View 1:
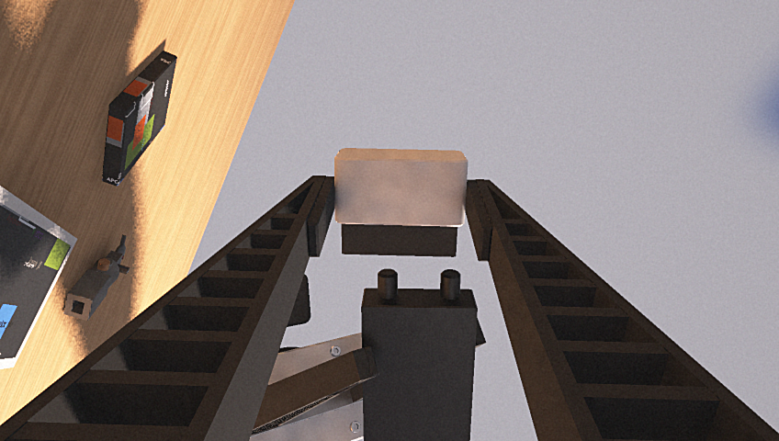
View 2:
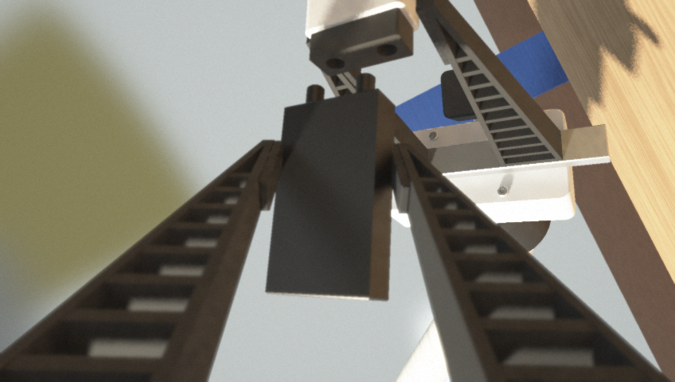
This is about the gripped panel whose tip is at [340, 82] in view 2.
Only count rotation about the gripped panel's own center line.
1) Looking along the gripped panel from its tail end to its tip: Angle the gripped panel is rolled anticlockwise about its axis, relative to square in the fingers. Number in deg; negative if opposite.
+31

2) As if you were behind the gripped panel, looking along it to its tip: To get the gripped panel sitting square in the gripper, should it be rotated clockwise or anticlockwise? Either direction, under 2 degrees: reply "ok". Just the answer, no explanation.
clockwise
